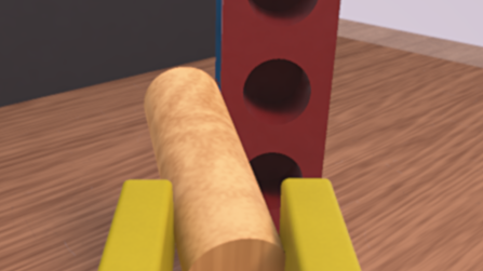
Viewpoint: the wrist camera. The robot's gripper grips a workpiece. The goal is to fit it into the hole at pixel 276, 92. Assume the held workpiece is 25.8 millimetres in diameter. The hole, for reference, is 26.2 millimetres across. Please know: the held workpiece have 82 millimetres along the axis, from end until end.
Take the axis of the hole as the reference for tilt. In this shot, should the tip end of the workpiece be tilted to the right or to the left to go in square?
It should be tilted to the right.
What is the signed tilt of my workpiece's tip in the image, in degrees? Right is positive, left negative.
-11°
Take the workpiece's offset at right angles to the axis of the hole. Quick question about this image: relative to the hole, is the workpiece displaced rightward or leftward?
It's displaced leftward.
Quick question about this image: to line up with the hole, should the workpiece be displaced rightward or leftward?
It should be displaced rightward.
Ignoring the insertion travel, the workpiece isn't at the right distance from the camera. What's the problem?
It's too close to the camera.
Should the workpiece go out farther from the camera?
Yes
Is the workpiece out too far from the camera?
No
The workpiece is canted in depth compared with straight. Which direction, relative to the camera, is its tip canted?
Toward the camera
